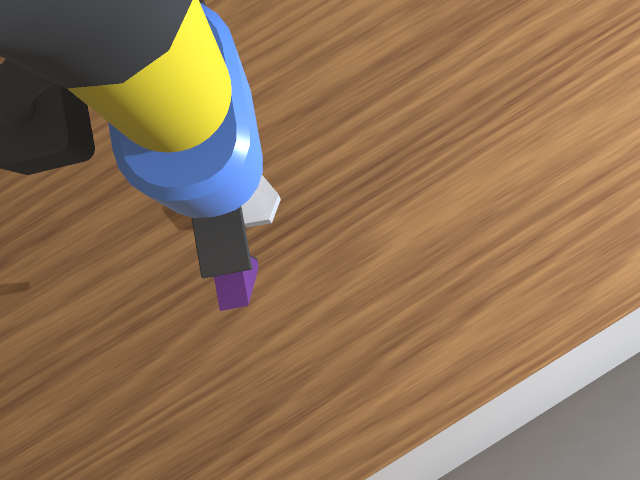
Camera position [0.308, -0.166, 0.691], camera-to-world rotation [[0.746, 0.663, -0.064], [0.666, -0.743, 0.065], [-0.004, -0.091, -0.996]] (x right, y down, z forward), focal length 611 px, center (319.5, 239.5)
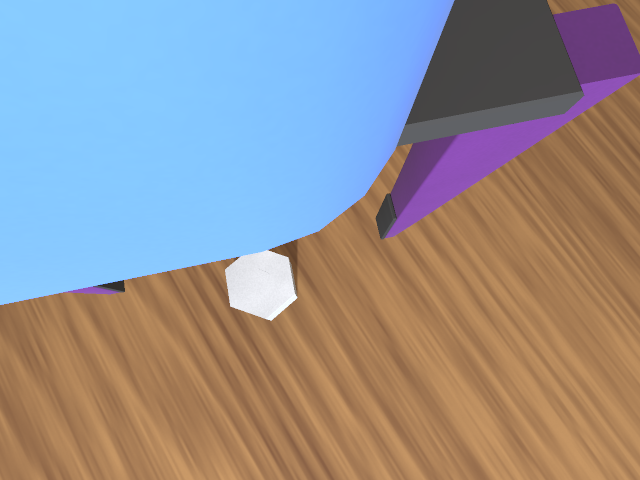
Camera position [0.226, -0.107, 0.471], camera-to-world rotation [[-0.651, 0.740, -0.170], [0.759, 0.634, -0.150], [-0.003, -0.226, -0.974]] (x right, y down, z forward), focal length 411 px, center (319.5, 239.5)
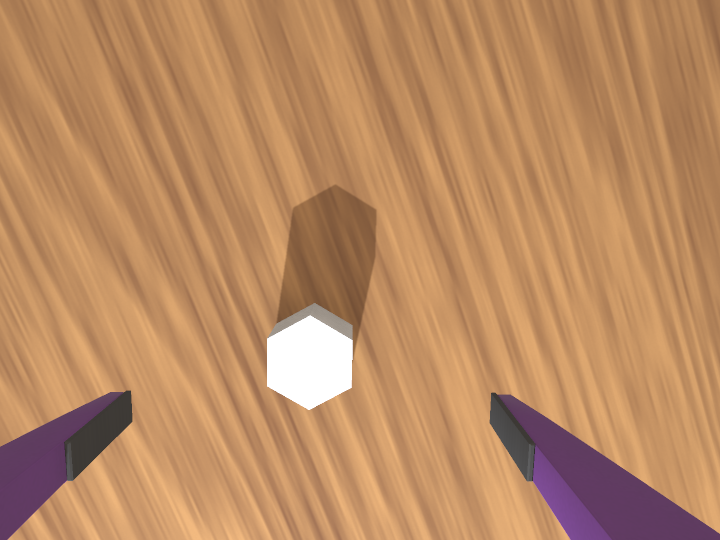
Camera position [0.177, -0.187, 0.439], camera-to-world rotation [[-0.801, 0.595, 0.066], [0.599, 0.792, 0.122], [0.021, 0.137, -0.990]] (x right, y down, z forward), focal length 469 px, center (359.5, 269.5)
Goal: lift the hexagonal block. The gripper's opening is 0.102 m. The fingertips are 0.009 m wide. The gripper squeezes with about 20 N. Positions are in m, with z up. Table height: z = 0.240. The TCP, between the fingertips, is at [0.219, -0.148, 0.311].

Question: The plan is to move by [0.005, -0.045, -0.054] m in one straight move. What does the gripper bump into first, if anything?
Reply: Nothing
